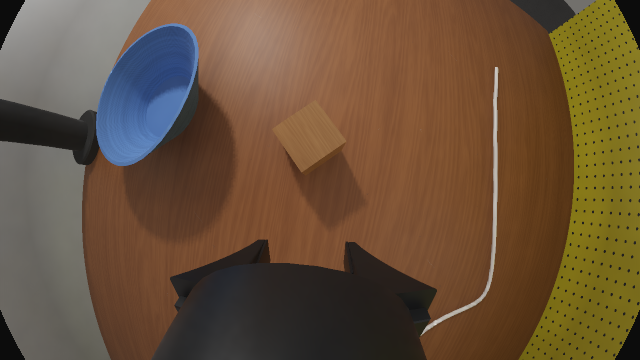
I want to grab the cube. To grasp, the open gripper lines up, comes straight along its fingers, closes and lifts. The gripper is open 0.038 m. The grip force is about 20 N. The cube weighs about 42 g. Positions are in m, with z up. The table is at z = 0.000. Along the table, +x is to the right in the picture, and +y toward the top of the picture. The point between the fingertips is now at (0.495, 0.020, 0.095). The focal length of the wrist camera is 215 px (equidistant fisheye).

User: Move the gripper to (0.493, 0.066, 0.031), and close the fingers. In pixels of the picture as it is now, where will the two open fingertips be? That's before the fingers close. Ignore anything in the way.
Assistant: (285, 170) and (333, 171)

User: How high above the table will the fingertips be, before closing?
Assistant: 0.031 m

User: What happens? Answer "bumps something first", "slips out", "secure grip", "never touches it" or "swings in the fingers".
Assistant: slips out

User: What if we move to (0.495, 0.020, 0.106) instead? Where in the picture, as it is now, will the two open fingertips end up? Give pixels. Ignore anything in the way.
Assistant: (263, 256) and (346, 259)

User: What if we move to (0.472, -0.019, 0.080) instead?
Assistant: (242, 297) and (301, 303)

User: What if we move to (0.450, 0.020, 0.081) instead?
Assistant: (206, 238) and (263, 243)
